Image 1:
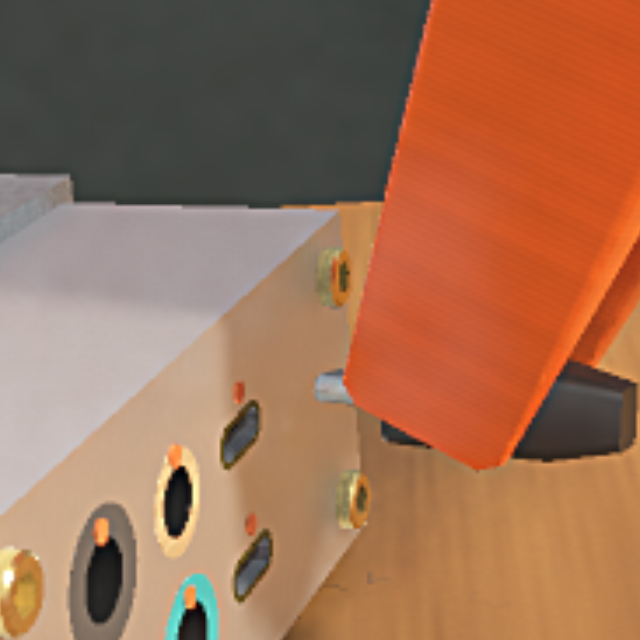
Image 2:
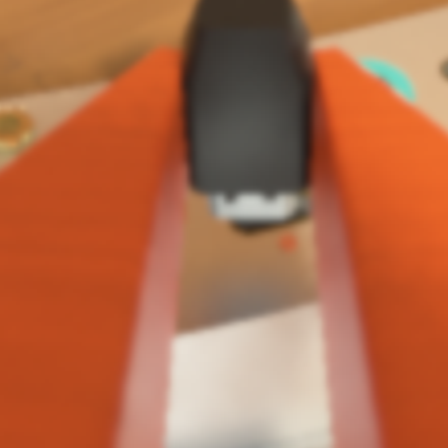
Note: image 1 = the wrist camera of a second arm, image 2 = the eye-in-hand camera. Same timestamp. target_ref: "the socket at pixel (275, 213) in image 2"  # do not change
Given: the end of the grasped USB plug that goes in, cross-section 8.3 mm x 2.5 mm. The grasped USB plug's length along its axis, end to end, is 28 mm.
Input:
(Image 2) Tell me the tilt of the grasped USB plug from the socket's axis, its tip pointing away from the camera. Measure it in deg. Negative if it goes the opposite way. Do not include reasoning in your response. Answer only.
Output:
-3
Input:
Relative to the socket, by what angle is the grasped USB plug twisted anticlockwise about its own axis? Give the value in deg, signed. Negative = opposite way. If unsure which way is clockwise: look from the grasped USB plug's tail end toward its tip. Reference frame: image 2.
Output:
-16
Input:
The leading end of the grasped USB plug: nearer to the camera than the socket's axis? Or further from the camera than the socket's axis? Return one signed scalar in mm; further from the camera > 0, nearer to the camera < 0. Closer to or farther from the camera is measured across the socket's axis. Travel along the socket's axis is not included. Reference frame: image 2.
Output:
-4.9
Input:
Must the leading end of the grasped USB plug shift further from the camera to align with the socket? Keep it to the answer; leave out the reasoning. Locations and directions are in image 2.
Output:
Yes
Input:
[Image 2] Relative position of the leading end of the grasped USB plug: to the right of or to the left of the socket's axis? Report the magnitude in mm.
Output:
2.4 mm left
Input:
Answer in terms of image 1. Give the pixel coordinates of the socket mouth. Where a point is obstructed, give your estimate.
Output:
[240, 434]
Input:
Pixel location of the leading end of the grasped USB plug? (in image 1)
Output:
[327, 384]
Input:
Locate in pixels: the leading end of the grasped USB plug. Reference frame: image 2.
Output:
[251, 209]
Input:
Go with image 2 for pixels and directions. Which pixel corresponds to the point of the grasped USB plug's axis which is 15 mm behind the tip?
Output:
[248, 109]
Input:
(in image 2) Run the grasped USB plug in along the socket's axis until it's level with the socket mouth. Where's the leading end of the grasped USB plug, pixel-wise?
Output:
[252, 250]
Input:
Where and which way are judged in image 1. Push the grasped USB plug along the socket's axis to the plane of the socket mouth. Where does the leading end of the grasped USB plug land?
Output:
[251, 379]
